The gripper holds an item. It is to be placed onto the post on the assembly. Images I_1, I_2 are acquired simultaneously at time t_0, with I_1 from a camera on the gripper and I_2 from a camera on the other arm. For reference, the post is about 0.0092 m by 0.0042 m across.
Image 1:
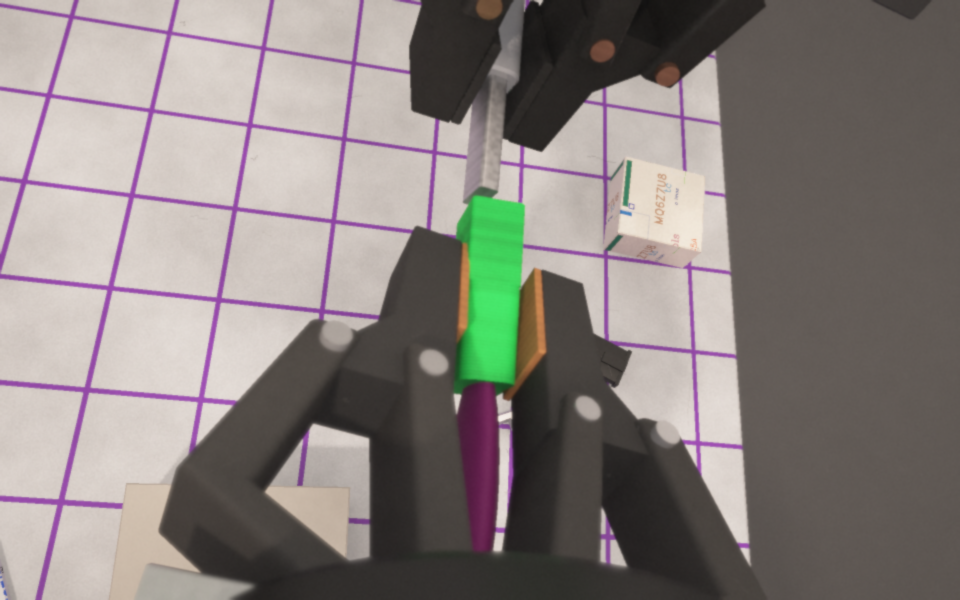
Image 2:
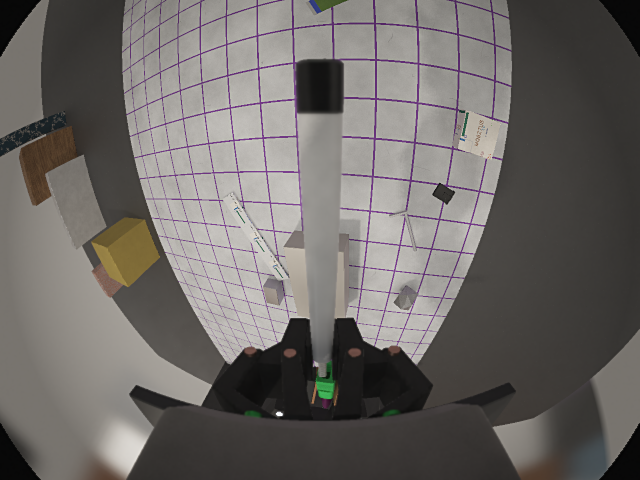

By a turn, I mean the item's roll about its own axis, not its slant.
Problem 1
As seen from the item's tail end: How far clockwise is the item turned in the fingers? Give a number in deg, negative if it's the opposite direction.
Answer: -6
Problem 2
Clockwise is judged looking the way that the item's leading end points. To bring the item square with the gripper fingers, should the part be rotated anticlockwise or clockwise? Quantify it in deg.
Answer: 6° clockwise
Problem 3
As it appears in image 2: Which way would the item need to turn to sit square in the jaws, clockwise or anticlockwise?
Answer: anticlockwise
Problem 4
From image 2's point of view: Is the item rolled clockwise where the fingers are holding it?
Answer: yes
